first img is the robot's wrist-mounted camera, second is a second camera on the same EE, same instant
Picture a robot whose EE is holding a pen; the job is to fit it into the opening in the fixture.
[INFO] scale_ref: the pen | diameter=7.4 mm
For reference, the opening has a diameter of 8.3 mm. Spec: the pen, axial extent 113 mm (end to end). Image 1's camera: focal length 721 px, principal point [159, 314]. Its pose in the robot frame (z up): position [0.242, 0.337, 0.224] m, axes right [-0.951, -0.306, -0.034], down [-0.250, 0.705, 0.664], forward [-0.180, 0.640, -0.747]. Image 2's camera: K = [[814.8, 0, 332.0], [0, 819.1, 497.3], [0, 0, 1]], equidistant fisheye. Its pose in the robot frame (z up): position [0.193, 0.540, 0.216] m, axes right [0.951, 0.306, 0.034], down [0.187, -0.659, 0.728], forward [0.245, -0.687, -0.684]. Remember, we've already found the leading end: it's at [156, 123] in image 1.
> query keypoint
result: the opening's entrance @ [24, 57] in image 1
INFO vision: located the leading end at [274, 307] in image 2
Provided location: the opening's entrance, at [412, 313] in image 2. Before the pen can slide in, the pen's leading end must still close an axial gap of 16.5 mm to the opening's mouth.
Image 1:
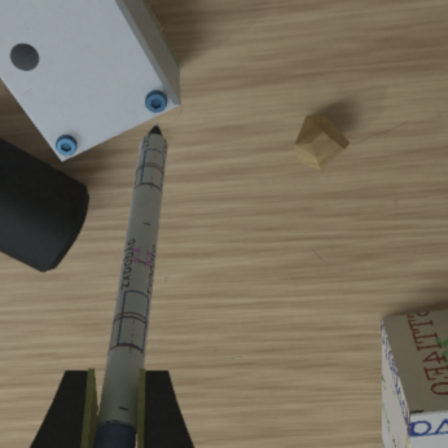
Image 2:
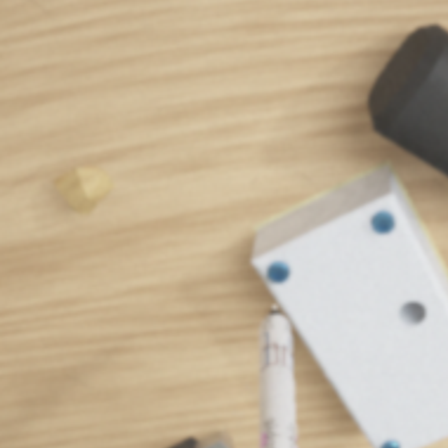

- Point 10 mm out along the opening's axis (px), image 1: [19, 74]
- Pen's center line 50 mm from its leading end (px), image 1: [141, 242]
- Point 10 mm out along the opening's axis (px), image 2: [415, 332]
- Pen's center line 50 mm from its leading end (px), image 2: [277, 424]
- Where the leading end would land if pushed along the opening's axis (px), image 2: [278, 277]
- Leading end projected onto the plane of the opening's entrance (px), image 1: [156, 94]
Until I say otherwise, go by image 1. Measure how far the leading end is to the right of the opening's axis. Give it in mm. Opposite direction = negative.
38.6
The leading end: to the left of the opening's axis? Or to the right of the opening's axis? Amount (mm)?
Right, 38.6 mm
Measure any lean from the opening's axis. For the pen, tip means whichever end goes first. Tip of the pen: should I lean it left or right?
Left.
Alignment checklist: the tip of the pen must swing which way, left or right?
left
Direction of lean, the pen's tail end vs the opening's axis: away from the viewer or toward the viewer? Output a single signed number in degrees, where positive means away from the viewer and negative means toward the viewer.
2
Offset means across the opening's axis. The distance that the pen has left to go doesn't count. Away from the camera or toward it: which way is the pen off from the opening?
away
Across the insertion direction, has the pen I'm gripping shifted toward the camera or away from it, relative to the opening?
It has shifted away from the camera.
